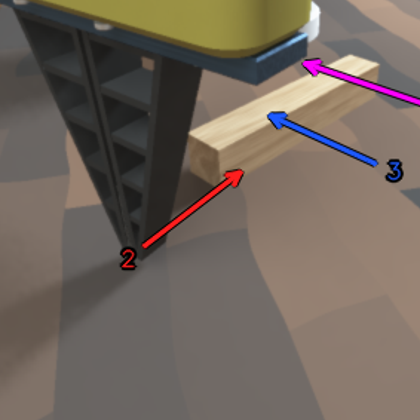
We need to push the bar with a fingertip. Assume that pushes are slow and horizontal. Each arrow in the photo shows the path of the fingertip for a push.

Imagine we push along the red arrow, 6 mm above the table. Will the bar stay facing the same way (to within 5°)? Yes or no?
Yes
